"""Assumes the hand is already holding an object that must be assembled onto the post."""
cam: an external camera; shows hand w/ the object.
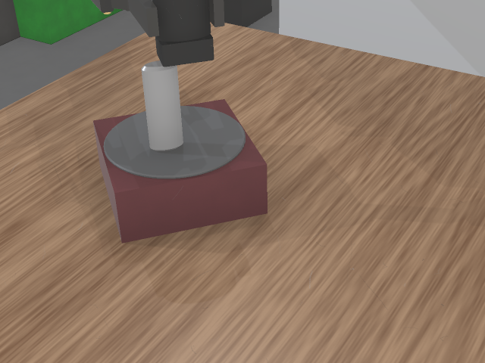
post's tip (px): [158, 63]
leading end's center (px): [185, 56]
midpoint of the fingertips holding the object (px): [186, 17]
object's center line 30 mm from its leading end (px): [181, 7]
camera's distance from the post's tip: 43.8 cm
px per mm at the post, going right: 1.7
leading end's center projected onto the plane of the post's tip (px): [185, 58]
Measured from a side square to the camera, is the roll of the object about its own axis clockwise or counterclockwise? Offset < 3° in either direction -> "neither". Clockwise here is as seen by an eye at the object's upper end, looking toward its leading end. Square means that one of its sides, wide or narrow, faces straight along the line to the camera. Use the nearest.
counterclockwise
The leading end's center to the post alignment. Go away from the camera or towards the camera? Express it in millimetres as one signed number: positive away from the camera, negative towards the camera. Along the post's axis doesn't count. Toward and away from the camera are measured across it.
-4.3
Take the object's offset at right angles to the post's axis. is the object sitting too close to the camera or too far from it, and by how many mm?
too far from the camera, 4.3 mm
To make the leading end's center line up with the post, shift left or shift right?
left
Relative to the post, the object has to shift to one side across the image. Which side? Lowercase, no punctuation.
left
